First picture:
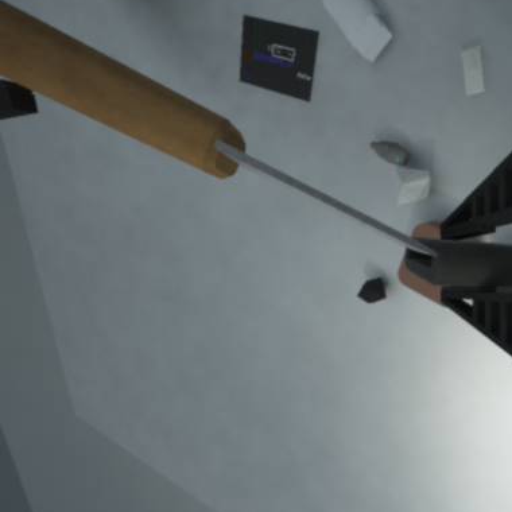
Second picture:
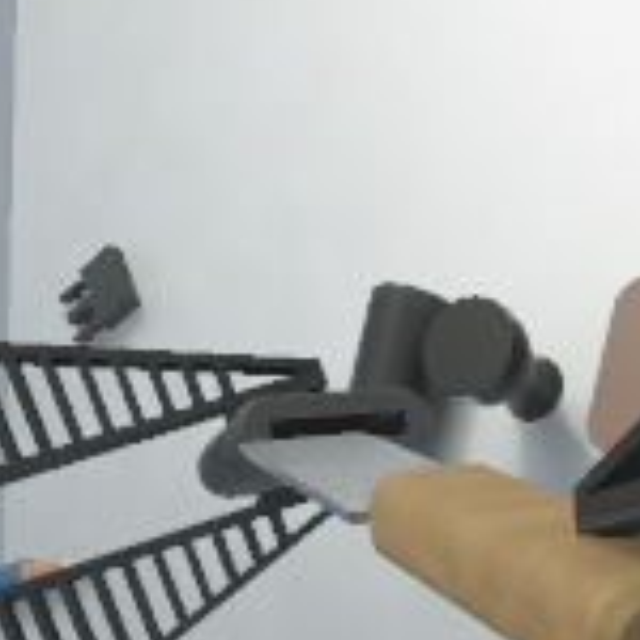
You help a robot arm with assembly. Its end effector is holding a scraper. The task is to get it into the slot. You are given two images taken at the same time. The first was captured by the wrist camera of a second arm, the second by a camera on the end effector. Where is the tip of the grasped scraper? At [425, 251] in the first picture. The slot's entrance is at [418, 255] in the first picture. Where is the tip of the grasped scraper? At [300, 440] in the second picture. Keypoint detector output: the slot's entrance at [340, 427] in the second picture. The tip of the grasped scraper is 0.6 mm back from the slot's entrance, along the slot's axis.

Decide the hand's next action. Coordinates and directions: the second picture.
Swing the scraper's tail end 5 degrees to the left and 21 degrees toward the top of the picture, pivoting on its leading end. Shift the scraper 0.009 m to the right and 0.004 m toward the top of the picture. Then push it straight in.

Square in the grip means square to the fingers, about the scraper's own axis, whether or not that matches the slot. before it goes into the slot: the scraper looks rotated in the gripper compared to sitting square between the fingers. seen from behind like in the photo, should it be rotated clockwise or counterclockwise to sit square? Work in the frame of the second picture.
clockwise

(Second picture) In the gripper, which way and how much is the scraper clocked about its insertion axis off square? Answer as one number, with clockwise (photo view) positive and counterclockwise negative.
-12°
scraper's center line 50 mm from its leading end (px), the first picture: [272, 175]
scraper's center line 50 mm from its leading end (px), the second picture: [401, 493]
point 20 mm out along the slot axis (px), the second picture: [372, 404]
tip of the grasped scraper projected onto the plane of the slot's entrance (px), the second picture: [300, 440]
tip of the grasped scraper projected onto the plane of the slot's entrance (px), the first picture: [426, 252]
